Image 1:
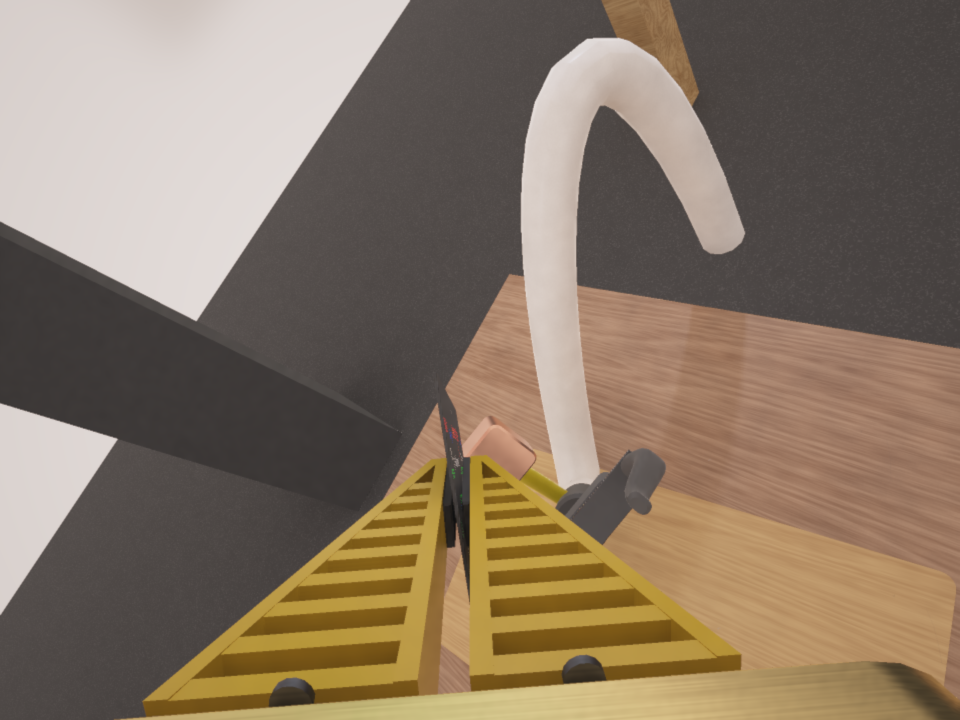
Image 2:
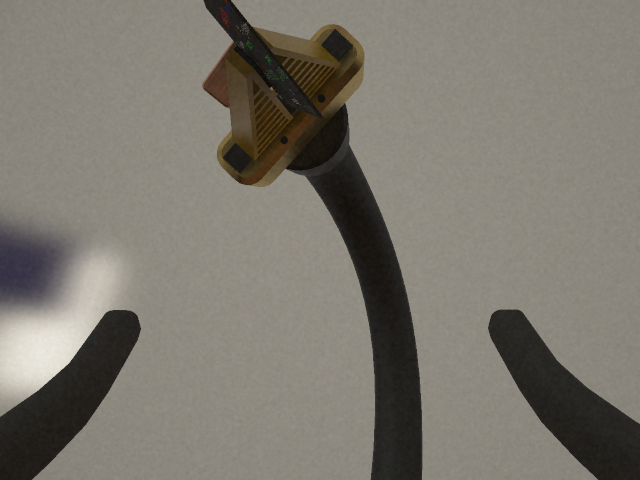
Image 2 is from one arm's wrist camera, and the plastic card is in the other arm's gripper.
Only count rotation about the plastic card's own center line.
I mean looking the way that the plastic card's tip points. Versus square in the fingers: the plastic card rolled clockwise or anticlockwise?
Anticlockwise
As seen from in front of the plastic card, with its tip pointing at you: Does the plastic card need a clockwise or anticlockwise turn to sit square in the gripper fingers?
Anticlockwise
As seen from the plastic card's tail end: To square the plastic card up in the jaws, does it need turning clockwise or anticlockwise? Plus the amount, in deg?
Clockwise, 5.9°
